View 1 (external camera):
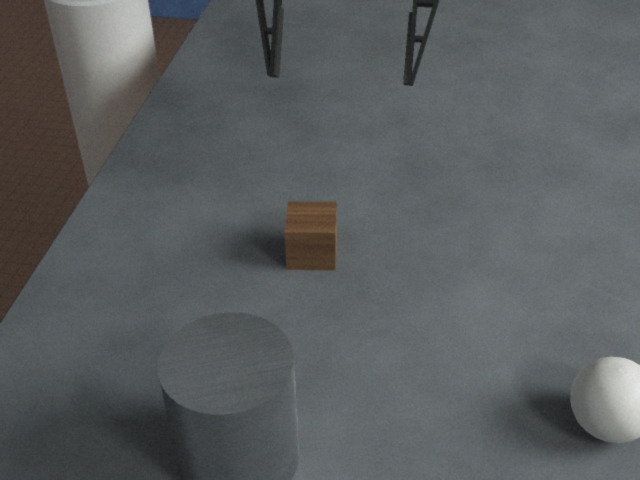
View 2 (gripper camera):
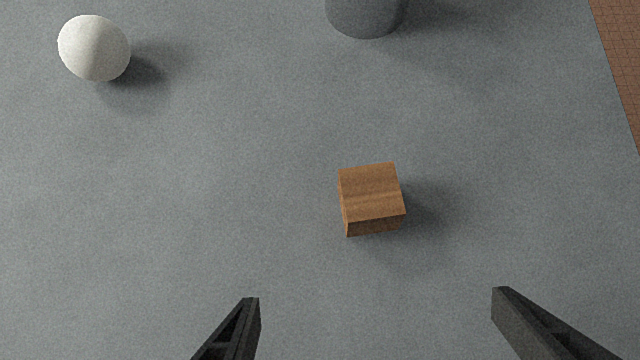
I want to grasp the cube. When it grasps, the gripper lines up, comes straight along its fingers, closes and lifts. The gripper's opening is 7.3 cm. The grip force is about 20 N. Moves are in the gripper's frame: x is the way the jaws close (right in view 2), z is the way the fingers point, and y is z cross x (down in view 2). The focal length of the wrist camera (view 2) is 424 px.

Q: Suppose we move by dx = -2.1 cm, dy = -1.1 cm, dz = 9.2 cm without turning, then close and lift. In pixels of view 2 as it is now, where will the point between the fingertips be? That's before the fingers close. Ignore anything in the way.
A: (313, 201)

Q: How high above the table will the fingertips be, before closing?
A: 1.3 cm

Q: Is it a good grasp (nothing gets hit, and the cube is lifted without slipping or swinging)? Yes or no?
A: No

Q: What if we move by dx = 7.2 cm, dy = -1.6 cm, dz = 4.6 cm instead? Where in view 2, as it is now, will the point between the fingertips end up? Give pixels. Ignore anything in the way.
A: (535, 207)

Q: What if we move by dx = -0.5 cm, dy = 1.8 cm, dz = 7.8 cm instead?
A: (346, 261)

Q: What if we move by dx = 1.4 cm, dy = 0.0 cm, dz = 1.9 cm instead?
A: (407, 278)

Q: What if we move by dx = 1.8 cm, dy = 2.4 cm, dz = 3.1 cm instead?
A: (412, 320)

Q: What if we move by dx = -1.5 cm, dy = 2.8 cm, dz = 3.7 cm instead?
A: (329, 325)

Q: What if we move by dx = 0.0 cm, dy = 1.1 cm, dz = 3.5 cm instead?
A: (364, 287)

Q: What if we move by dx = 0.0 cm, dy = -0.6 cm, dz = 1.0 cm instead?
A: (369, 274)
